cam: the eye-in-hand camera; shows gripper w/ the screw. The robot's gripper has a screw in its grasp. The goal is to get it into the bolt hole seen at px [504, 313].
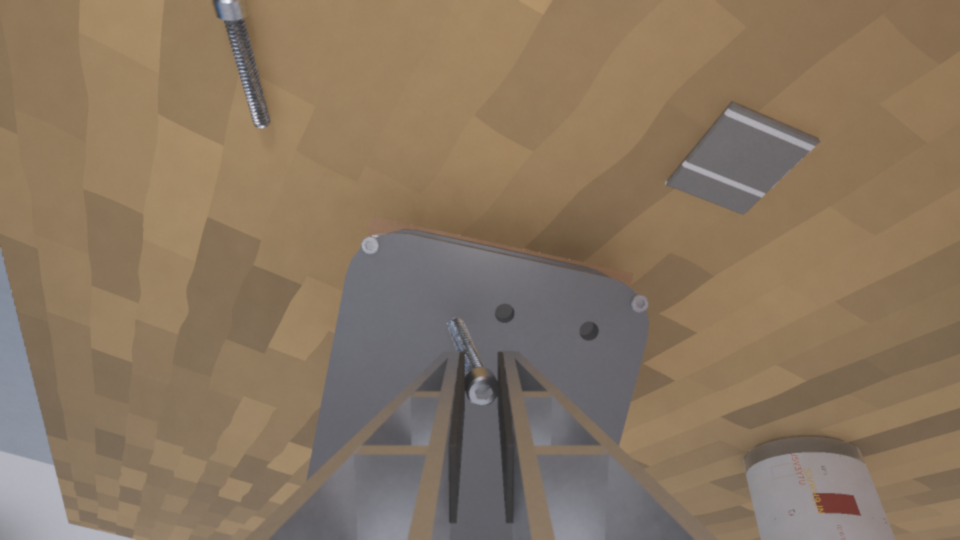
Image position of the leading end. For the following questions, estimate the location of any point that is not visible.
[455, 324]
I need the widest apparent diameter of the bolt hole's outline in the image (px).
20 px
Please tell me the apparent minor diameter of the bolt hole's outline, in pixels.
19 px
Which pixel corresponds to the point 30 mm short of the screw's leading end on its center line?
[478, 379]
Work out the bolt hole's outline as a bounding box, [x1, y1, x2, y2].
[494, 303, 514, 323]
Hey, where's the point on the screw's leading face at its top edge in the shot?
[455, 316]
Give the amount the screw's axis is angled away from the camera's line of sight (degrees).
28.1 degrees
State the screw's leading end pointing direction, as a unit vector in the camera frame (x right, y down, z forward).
[-0.23, -0.33, 0.92]
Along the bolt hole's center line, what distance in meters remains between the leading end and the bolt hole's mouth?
Unclear from nearly end-on: probably 0.000 to 0.010 m. A look from the side would settle it.
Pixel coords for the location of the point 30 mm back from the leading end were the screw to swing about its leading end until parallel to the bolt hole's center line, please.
[452, 354]
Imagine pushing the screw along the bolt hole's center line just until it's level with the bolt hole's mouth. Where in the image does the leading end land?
[455, 321]
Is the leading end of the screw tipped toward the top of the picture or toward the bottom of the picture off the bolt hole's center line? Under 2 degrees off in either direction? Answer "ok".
Up
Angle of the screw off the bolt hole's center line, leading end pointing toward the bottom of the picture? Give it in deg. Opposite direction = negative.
-12.8
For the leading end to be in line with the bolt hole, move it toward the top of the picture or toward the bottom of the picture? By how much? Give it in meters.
Up, 0.002 m
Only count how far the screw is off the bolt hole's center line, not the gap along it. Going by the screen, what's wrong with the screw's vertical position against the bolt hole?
It's low
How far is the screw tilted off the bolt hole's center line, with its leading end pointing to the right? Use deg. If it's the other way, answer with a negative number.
-11.6
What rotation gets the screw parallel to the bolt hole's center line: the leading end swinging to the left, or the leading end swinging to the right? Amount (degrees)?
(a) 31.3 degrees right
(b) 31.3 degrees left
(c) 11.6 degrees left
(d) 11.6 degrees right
d
